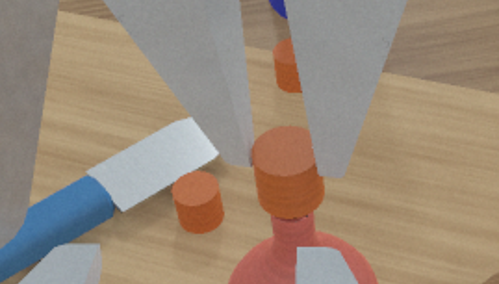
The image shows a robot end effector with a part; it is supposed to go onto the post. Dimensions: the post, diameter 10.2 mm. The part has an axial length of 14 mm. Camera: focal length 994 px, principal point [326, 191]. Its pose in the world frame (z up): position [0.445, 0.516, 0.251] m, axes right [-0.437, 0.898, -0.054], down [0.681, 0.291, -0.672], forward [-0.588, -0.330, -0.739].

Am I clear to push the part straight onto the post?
Yes. It's lined up and straight, so guide it straight on.
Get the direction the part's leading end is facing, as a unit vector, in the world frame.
[0.00, 0.00, -1.00]
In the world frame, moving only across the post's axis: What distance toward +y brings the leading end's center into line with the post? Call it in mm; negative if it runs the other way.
-0.4
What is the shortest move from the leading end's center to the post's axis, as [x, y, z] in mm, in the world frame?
[0.0, -0.4, 0.0]
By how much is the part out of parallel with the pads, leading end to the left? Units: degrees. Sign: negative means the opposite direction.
1.0
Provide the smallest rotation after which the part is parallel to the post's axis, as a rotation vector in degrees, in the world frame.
[0, 0, 0]
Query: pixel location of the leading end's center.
[291, 194]
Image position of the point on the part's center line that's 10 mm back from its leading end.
[287, 164]
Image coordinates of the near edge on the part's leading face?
[294, 219]
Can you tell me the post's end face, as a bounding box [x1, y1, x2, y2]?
[269, 189, 312, 222]
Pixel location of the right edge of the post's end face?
[312, 203]
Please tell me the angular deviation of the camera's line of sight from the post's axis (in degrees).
41.7°
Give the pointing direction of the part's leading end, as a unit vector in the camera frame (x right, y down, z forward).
[0.05, 0.67, 0.74]
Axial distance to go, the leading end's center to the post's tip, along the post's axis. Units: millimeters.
4.2 mm
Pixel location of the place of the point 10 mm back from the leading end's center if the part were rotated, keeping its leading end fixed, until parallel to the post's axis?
[287, 163]
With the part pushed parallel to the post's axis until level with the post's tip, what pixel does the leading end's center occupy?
[292, 206]
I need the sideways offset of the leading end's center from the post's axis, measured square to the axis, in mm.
0.4 mm
